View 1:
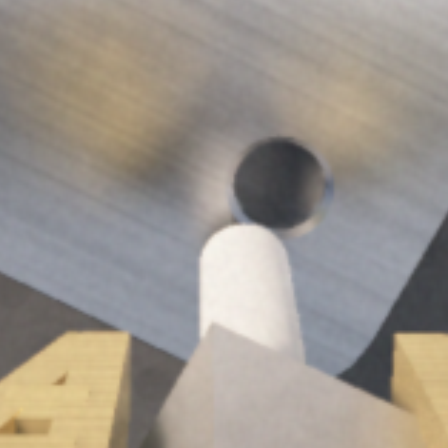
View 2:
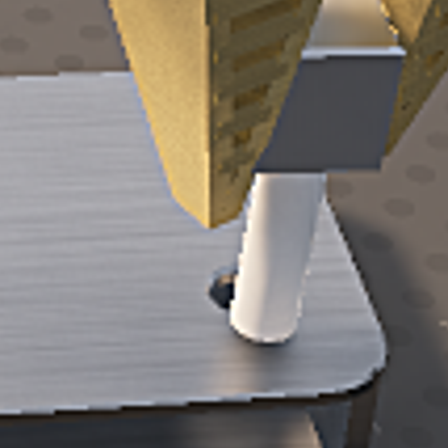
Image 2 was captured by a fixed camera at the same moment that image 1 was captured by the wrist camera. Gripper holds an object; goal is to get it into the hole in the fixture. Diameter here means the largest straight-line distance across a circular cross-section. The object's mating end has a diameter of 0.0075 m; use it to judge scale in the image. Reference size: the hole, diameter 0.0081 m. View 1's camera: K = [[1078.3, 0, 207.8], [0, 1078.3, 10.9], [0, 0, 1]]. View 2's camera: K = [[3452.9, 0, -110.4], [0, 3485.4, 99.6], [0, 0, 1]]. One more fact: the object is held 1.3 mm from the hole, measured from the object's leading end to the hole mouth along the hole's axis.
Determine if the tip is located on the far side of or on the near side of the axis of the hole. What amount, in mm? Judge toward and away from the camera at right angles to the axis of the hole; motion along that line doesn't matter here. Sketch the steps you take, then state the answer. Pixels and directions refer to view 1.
View 1: tip at (244, 265), hole at (280, 188)
View 2: tip at (263, 319), hole at (245, 289)
Let g be the gap along the axis, d the offset away from view 1's camera, and s the offset to the right in view 1
s ≈ -3.9 mm
In view 1 it looks 5.9 mm out along the axis: 0.34 g + 0.94 d + 0.06 s = 5.9
In view 2 it looks -3.0 mm out along the axis: 0.79 g - 0.36 d + 0.49 s = -3.0
Solving: g = 1.4 mm, d = 6.0 mm
Answer: far side, 6.0 mm
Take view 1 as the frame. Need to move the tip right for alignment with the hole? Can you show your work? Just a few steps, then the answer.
Tip at (244, 265), hole at (280, 188)
Gap along the axis ≈ 1.3 mm
Pushed straight in, it lands at (243, 259)
Its miss has a component of 44.9 px left
Scale that way ≈ 11.58 px/mm
Offset = 44.9 / 11.58 = 3.9 mm
Answer: yes
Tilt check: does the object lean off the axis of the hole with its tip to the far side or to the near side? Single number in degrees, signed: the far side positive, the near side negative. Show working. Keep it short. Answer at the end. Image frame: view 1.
Tip at (244, 265)
20 mm back along its center line: (256, 399)
If it were straight, that would be at (254, 388)
The difference has a component of 12.2 px to the far side
At about 13.6 px/mm, that's 12.2 / 13.6 = 0.9 mm
Its tail end leans asin(0.9 / 20) = 3° that way, so its tip points to the near side
Answer: -3
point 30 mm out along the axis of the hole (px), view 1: (313, 364)
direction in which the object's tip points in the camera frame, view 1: [-0.01, -0.23, 0.97]
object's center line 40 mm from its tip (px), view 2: (319, 31)
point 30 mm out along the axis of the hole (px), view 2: (275, 73)
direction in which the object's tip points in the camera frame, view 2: [-0.08, 0.80, 0.60]
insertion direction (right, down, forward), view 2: [-0.05, 0.82, 0.58]
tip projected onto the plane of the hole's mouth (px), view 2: (262, 328)
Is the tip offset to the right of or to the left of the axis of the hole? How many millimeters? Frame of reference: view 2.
right, 2.5 mm
